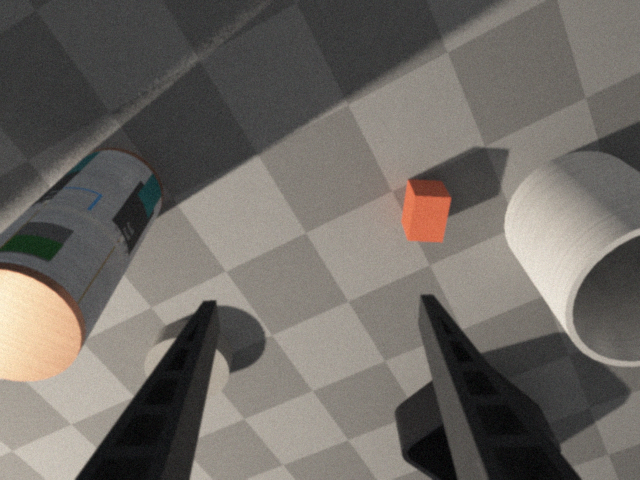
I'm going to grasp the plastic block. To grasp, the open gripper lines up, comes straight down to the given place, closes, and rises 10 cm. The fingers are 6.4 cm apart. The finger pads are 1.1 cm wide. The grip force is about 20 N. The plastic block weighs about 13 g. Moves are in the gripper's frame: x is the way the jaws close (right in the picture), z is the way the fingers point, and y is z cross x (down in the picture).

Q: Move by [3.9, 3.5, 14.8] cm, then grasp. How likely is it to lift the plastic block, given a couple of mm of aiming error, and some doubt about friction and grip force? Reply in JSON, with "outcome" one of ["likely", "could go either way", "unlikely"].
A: {"outcome": "unlikely"}
